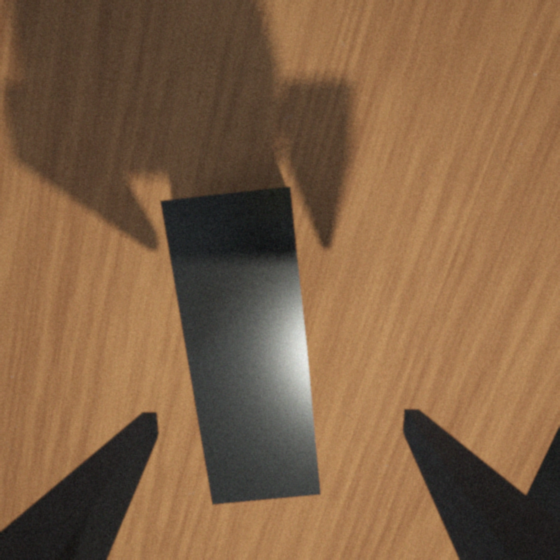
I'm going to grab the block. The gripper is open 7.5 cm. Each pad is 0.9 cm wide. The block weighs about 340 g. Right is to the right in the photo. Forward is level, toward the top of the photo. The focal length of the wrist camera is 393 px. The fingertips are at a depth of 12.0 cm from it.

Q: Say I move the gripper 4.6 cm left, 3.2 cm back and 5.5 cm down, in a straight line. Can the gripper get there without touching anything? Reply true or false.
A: false

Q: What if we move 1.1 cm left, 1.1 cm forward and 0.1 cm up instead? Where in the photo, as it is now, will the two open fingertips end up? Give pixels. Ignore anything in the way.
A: (118, 391) and (371, 388)

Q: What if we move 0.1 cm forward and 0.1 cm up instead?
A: (156, 420) and (405, 417)

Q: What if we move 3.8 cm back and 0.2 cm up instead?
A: (164, 530) and (396, 527)

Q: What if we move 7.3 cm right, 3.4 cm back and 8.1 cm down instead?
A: (347, 391) and (489, 389)
